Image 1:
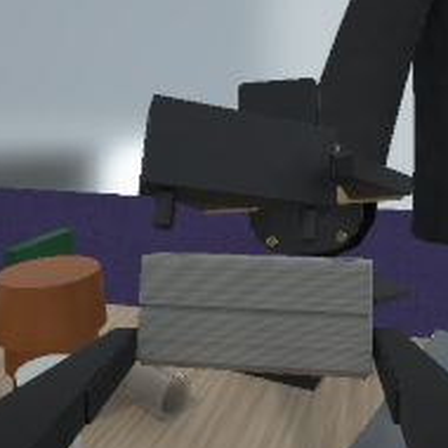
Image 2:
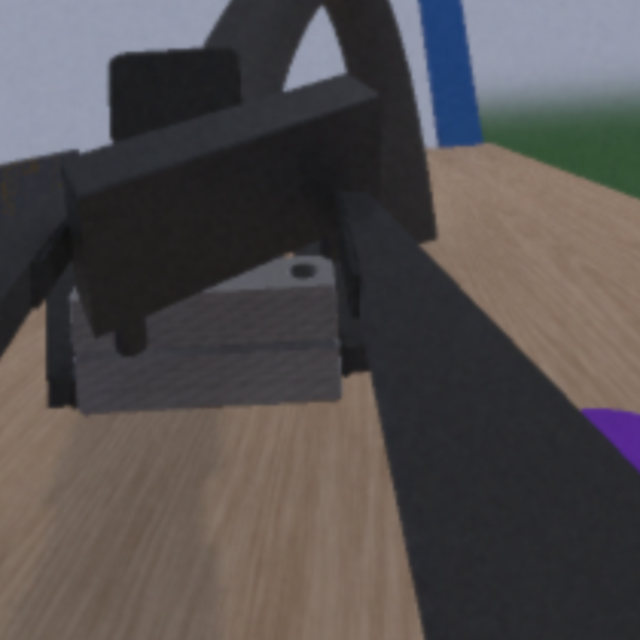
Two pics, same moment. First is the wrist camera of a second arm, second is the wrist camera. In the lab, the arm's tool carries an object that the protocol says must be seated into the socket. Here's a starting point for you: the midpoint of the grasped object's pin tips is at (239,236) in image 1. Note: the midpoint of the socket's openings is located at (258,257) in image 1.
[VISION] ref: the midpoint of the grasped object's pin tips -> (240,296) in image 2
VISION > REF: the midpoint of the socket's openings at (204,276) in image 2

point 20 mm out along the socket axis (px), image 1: (261,172)
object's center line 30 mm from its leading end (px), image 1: (244,134)
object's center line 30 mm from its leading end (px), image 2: (234,149)
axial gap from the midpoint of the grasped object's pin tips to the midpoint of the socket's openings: 4.2 mm
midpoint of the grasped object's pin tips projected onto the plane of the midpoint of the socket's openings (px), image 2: (242,319)
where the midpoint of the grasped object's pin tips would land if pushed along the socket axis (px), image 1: (238,252)
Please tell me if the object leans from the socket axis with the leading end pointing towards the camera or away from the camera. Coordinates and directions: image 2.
away
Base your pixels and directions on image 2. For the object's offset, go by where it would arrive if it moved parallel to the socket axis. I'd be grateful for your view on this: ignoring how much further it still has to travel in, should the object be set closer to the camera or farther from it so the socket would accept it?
farther
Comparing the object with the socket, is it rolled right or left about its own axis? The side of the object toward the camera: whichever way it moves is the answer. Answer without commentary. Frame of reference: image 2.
right
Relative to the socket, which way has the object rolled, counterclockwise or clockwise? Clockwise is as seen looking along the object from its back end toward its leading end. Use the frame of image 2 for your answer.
counterclockwise
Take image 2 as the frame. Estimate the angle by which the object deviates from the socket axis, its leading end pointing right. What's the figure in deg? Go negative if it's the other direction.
-1
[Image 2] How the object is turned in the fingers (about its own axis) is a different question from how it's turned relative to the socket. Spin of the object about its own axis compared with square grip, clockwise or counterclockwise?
counterclockwise
